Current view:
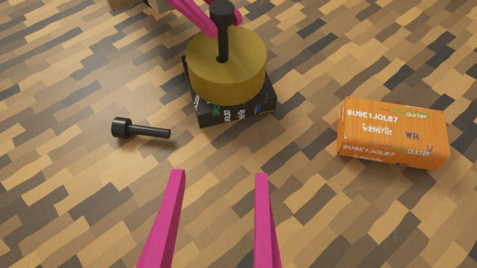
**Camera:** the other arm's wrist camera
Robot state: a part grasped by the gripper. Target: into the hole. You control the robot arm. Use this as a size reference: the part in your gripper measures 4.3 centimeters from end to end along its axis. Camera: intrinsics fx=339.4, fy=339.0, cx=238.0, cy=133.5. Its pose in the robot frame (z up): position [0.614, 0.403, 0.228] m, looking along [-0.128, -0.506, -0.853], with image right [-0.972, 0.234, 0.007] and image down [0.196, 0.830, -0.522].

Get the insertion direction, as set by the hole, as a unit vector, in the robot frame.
[0.00, 0.00, -1.00]
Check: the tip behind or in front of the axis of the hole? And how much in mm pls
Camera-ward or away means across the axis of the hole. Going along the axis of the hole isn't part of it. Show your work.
Tip at (223, 55), hole at (222, 58)
Gap along the axis ≈ 1.3 mm
Pushed straight in, it lands at (223, 57)
Its miss has a component of 1.7 px away from the viewer
Scale that way ≈ 1.0 px/mm
Offset = 1.7 / 1.0 = 1.7 mm
=> 1.7 mm behind
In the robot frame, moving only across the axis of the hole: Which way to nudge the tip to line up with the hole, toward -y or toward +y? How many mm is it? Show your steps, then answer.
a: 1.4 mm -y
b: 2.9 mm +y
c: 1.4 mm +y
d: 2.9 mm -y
Move to the right ≈ -1.2 mm, along [-0.98, 0.18, 0.00]
Move away from the viewer ≈ -1.7 mm, along [-0.18, -0.98, 0.00]
y: -1.2 × 0.18 + -1.7 × -0.98 = 1.4 mm
=> c
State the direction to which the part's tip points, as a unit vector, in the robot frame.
[0.00, 0.00, -1.00]
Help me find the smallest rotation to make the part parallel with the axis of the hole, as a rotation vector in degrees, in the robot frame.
[0, 0, 0]
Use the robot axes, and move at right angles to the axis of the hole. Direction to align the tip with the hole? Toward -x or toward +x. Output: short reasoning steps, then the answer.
Move to the right ≈ -1.2 mm, along [-0.98, 0.18, 0.00]
Move away from the viewer ≈ -1.7 mm, along [-0.18, -0.98, 0.00]
x: -1.2 × -0.98 + -1.7 × -0.18 = 1.5 mm
=> +x
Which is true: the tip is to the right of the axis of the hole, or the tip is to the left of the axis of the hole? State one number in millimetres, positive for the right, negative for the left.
1.2
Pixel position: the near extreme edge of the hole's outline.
(222, 63)
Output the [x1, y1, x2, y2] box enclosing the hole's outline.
[215, 54, 228, 63]
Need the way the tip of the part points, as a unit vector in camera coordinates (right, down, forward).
[-0.01, 0.52, 0.85]
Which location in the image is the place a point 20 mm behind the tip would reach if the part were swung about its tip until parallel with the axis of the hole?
(222, 34)
